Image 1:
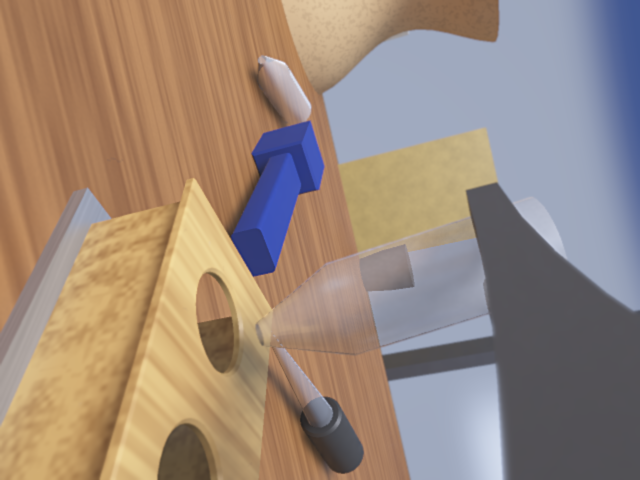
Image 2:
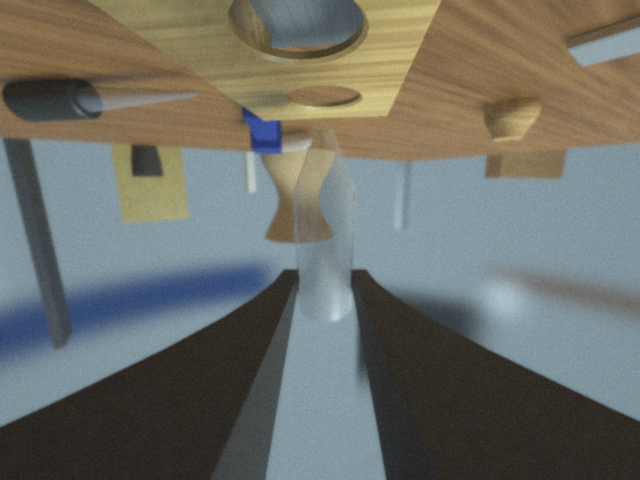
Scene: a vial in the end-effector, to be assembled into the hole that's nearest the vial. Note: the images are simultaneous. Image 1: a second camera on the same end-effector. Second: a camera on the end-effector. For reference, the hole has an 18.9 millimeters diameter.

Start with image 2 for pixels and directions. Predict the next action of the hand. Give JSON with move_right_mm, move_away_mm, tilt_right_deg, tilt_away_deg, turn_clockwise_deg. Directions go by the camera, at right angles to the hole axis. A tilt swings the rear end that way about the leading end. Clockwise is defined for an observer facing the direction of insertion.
{"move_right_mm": -0.2, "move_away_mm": 5.5, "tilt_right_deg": 0, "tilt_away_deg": -9, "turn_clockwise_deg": 0}

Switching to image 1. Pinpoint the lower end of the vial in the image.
(259, 334)

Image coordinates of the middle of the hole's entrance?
(221, 321)

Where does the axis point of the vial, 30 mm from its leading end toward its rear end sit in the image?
(426, 281)

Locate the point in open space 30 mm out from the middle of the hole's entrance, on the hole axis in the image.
(381, 289)

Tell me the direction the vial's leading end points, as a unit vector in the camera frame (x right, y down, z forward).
[-0.95, 0.31, 0.08]

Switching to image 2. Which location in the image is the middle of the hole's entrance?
(323, 99)

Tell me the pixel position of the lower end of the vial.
(324, 129)

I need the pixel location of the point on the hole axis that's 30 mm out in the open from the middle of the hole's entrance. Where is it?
(323, 216)

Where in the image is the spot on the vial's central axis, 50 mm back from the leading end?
(324, 303)

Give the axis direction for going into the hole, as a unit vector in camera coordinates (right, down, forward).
[-0.01, -0.98, -0.21]

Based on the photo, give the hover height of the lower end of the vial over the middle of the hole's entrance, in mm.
8 mm

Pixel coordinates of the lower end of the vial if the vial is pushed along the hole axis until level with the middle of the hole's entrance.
(324, 92)

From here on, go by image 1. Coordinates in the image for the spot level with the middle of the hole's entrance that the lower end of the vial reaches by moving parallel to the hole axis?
(215, 343)

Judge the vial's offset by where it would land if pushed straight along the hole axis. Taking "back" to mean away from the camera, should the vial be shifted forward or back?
back

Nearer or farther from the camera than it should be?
nearer
